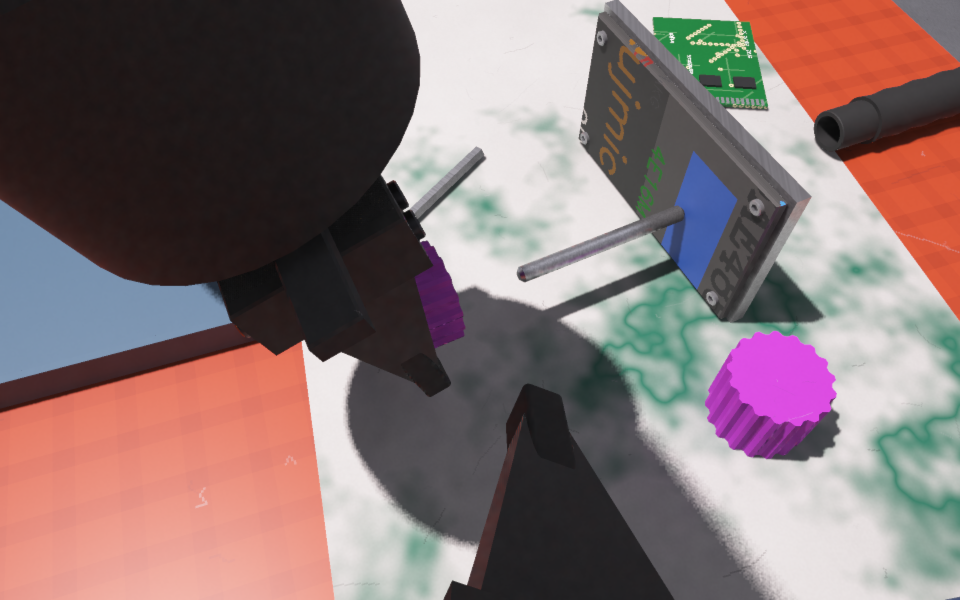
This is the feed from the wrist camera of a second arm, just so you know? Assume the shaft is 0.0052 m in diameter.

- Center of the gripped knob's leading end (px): (443, 289)
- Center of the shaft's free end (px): (518, 275)
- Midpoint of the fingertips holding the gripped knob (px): (407, 324)
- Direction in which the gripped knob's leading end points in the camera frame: [0.90, -0.36, 0.25]
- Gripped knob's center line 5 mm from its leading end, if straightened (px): (426, 295)
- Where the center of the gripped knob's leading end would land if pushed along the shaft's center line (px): (520, 259)
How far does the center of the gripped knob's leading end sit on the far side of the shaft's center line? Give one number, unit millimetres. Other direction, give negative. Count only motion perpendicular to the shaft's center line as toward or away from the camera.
-7
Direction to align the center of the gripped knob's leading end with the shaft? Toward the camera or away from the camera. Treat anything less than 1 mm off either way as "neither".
Away
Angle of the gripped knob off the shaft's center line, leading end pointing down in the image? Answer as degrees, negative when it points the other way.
0
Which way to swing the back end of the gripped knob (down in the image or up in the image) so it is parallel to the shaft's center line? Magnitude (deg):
0 deg
